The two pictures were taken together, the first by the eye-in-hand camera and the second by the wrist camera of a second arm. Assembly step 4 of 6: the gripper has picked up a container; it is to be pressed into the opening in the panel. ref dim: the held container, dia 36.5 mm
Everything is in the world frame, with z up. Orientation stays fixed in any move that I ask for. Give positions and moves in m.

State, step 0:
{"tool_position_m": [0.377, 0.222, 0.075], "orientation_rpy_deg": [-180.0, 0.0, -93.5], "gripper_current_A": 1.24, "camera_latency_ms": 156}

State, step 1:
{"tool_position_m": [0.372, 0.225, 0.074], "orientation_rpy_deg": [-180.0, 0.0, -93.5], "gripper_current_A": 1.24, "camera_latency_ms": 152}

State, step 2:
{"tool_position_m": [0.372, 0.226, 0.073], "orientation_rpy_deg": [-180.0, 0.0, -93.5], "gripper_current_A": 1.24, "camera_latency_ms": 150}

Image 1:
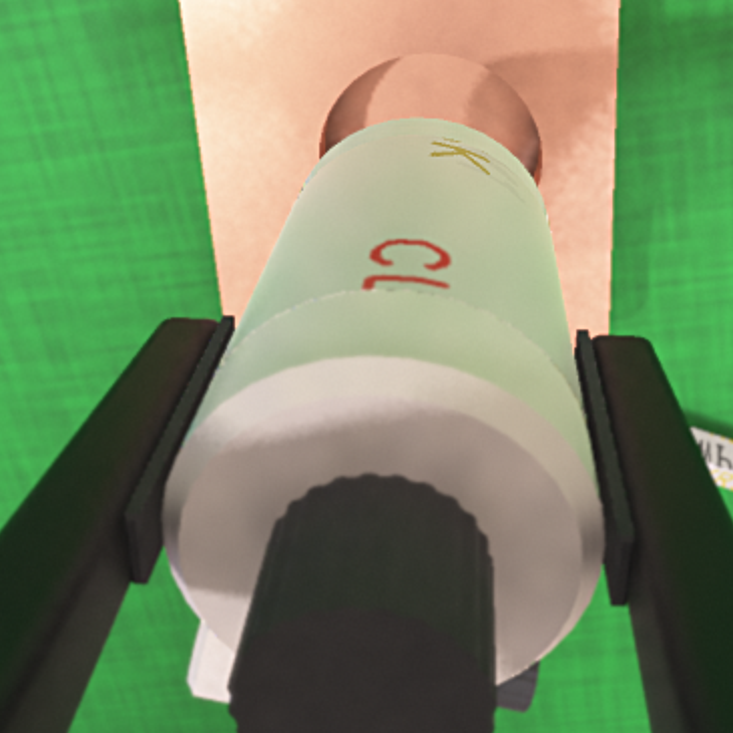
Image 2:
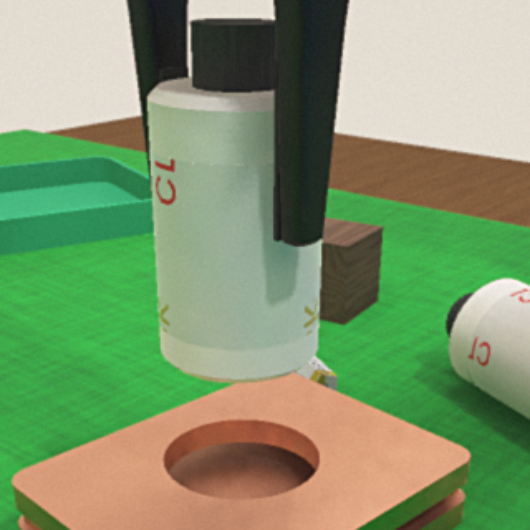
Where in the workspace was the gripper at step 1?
[0.372, 0.225, 0.074]
